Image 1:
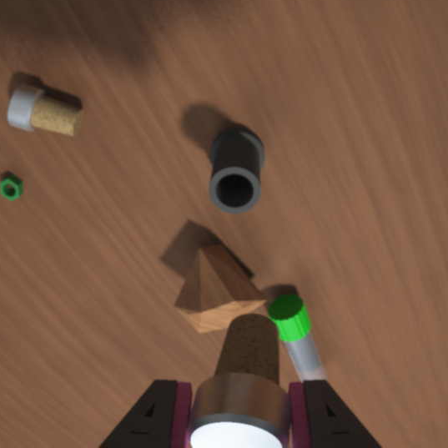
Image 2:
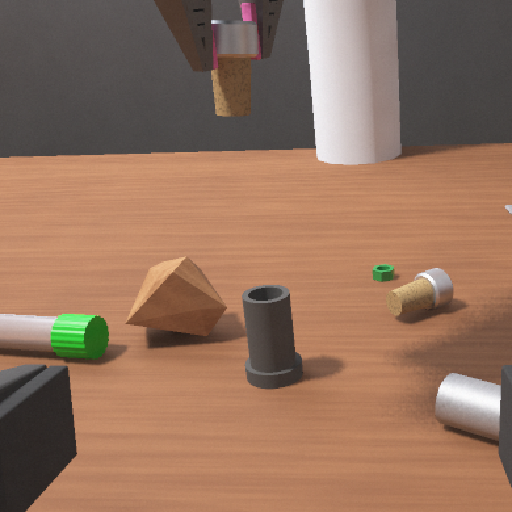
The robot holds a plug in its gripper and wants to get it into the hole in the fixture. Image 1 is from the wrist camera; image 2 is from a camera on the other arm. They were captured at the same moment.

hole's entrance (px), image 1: (234, 191)
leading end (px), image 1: (253, 332)
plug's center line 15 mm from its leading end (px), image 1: (245, 389)
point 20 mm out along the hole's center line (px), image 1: (232, 223)
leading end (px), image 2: (233, 114)
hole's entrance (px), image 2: (265, 293)
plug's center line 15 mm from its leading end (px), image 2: (230, 64)
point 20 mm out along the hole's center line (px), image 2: (259, 240)
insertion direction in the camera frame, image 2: [0.04, 0.91, 0.42]
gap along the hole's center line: 63.4 mm
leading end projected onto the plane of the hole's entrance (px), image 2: (255, 300)
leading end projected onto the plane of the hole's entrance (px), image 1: (253, 189)
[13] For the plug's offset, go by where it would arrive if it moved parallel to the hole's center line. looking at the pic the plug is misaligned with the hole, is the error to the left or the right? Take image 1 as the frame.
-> to the right
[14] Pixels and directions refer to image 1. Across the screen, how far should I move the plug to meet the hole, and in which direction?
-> 6.0 mm to the left
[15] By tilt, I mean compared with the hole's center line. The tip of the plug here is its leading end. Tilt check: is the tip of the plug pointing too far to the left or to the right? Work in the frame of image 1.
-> right
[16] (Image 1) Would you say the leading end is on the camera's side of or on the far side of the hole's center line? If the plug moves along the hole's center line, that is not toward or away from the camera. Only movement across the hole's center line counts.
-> camera's side
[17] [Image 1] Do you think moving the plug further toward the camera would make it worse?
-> Yes
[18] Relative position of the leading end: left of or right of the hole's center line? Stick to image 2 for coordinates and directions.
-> left
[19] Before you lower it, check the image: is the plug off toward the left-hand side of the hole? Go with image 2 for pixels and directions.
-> Yes
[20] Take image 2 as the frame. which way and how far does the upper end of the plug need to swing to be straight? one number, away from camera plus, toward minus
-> -4°
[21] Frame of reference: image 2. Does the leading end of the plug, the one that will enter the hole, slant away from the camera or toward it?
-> toward
